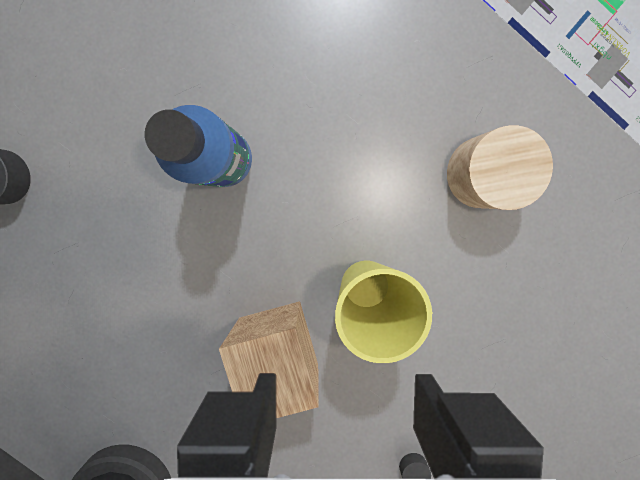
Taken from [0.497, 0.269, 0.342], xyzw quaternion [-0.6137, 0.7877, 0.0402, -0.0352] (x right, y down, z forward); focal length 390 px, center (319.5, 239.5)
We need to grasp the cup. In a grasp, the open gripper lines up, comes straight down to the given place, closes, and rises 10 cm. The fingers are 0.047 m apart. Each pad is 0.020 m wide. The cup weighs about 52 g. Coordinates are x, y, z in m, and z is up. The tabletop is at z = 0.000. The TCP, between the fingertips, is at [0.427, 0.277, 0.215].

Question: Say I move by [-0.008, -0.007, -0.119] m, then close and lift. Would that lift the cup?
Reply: No.
